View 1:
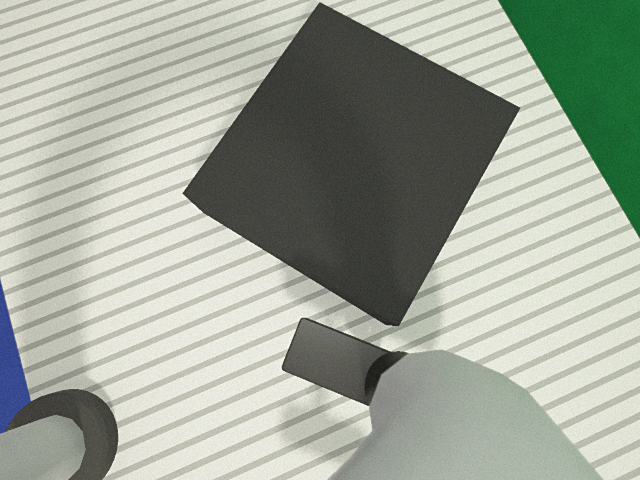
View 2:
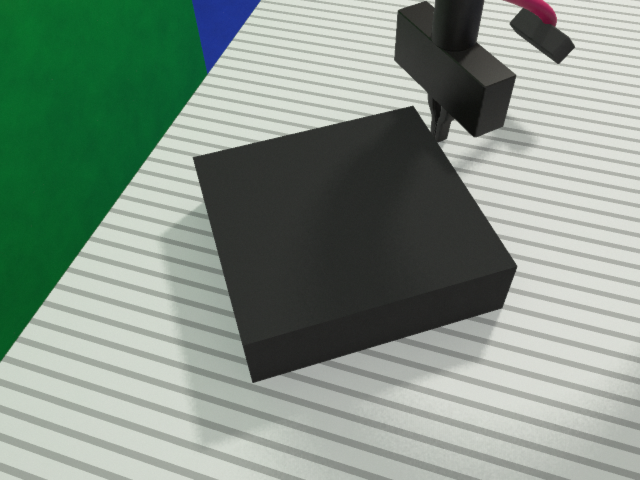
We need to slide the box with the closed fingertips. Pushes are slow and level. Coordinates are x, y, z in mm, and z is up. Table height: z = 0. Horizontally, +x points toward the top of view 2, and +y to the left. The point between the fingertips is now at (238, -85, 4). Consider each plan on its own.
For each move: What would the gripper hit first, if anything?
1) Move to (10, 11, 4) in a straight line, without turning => The box
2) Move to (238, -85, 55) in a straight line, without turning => Nothing
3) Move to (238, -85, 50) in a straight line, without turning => Nothing
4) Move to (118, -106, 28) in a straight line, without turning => Nothing
